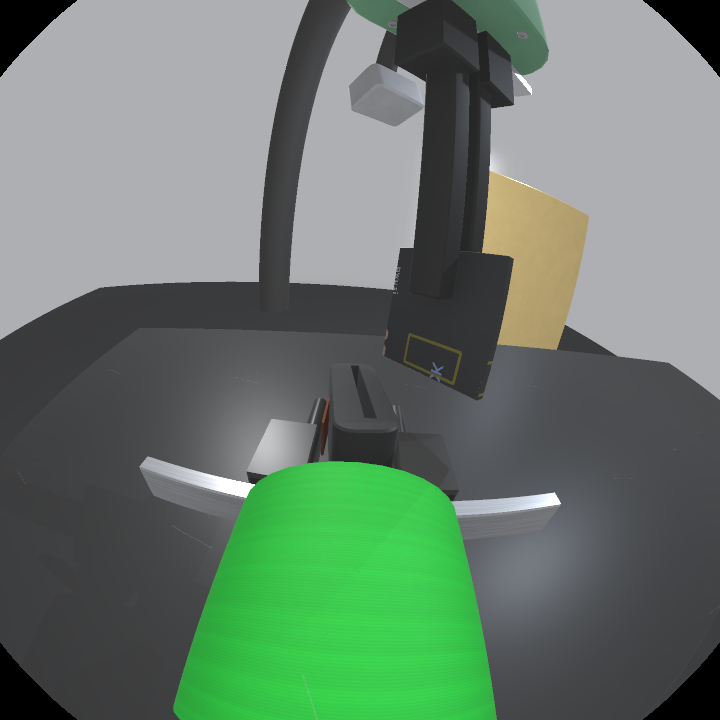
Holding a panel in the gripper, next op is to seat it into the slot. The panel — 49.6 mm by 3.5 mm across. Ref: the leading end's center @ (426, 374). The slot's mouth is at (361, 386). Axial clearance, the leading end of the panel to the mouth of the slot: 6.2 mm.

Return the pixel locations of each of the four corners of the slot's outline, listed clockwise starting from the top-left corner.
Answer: (350, 365), (358, 365), (376, 418), (364, 418)

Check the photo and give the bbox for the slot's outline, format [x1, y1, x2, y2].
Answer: [350, 365, 376, 418]

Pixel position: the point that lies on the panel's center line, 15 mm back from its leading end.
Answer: (434, 337)

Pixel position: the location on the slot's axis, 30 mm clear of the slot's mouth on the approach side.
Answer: (367, 307)

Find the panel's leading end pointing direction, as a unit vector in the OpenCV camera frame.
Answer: [-0.15, 0.95, 0.28]

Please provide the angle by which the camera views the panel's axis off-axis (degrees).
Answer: 74

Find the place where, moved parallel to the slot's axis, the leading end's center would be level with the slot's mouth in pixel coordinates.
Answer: (423, 389)

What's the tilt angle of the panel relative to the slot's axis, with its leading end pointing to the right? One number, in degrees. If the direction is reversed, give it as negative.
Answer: -4

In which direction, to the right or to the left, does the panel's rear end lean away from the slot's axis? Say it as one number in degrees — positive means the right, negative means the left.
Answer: 4

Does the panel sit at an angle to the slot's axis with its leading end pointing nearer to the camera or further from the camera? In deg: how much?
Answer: 1 deg nearer

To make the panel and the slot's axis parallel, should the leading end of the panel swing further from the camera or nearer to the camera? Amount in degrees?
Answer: 1 deg further

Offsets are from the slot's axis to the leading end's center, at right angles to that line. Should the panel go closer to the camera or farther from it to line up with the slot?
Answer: Closer

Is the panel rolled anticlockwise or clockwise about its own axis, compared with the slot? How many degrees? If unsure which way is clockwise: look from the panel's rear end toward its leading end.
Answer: 29 deg anticlockwise

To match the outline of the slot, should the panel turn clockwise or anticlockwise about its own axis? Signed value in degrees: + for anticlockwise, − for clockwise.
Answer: -29

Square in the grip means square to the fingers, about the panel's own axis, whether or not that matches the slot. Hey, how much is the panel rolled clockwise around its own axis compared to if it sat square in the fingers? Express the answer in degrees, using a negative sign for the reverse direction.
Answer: 0
